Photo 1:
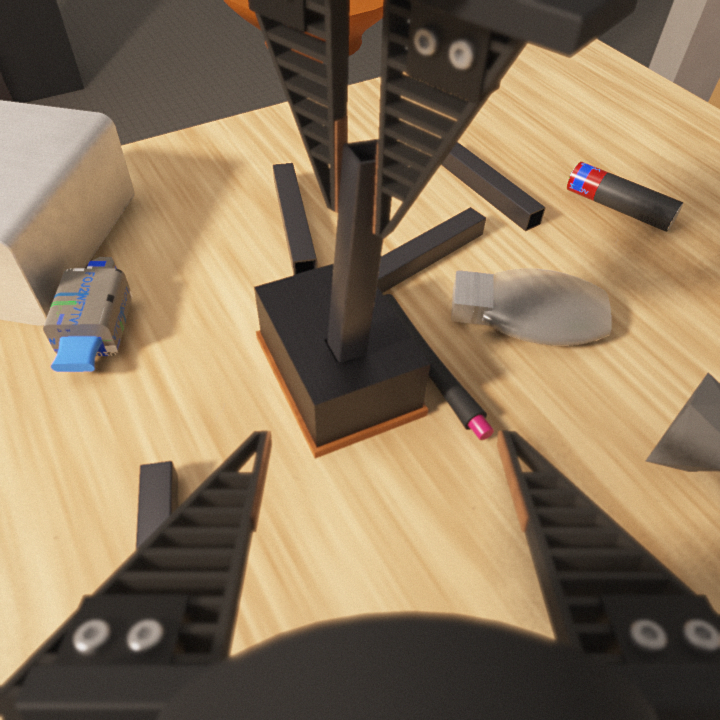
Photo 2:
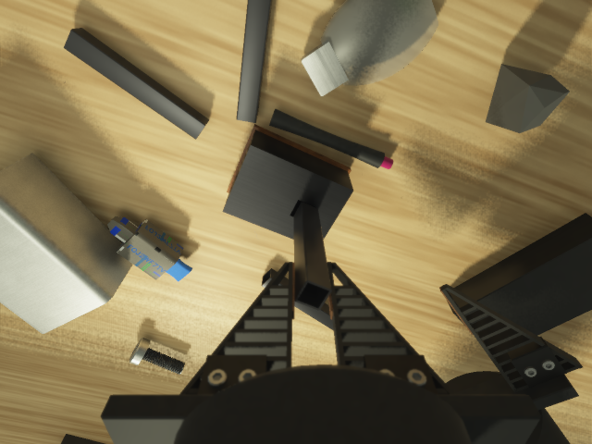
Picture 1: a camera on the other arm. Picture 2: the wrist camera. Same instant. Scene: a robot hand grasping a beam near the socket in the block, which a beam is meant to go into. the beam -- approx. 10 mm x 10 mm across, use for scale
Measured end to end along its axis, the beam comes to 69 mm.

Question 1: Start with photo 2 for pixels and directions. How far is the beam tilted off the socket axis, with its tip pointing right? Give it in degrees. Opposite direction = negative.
-1
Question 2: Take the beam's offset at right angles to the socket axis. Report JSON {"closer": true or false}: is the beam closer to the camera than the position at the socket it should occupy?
{"closer": false}
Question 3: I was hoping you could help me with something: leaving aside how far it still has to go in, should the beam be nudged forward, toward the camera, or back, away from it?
forward
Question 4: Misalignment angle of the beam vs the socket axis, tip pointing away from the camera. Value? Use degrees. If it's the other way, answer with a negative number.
5
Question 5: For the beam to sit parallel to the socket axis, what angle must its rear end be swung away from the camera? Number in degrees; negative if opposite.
5
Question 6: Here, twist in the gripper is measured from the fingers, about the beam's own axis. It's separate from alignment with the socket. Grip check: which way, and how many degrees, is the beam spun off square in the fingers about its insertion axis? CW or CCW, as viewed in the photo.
CW 26°
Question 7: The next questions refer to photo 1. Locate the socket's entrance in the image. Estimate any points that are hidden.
(344, 345)
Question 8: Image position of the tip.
(347, 348)
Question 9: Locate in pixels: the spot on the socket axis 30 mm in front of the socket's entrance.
(345, 277)
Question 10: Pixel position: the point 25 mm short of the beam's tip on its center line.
(353, 288)
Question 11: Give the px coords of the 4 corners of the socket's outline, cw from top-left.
(323, 339), (352, 330), (366, 352), (336, 362)
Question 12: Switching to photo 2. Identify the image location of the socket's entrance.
(302, 211)
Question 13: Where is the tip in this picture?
(305, 213)
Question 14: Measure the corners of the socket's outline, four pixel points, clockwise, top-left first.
(298, 199), (316, 207), (307, 222), (289, 215)
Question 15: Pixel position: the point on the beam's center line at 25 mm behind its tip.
(307, 236)
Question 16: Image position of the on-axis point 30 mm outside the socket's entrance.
(304, 244)
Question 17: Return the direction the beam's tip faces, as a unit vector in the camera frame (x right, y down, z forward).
[-0.01, -0.44, 0.90]
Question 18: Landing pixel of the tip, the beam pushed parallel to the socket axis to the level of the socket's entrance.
(305, 212)
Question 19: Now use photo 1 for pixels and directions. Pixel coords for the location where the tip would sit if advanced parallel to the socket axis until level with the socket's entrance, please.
(347, 349)
